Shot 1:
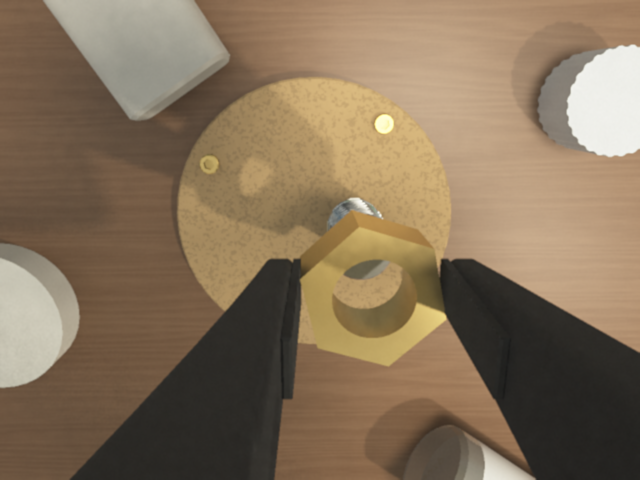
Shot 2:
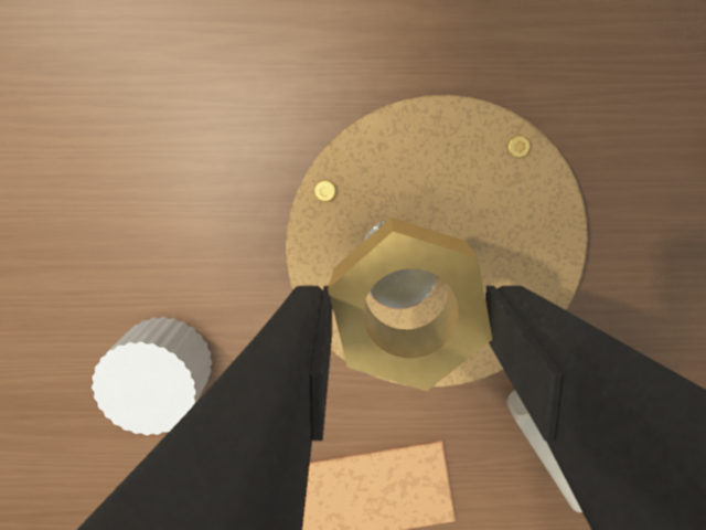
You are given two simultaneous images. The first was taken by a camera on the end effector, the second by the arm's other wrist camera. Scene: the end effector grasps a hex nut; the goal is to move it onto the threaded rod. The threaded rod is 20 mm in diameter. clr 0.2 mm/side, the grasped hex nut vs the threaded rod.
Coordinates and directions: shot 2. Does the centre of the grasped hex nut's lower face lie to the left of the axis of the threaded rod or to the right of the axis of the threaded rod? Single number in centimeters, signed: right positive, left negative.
0.1

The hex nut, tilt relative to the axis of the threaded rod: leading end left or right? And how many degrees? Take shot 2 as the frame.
right, 2.0°

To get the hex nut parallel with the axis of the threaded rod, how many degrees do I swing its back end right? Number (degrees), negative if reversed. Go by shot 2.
2.0

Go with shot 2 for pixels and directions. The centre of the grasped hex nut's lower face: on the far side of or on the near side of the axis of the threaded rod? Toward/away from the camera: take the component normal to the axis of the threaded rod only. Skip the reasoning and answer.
near side

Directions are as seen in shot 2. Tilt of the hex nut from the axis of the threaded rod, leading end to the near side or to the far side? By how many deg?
far side, 1.6°
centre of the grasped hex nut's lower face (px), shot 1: (365, 274)
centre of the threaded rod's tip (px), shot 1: (361, 250)
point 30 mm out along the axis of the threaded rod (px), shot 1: (371, 287)
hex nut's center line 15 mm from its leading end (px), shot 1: (373, 296)
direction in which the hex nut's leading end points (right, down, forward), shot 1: [-0.04, -0.29, 0.96]
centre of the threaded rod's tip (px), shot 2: (399, 277)
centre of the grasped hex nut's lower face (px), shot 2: (406, 290)
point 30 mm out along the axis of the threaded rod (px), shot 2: (411, 318)
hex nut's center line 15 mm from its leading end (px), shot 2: (410, 311)
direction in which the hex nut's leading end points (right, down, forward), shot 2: [0.04, -0.26, 0.96]
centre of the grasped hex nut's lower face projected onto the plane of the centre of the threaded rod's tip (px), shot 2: (400, 271)
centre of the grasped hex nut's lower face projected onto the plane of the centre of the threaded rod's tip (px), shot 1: (360, 256)

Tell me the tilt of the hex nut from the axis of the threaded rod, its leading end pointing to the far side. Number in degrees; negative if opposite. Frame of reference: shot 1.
-1.5

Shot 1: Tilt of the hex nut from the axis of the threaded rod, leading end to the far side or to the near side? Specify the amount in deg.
near side, 1.5°
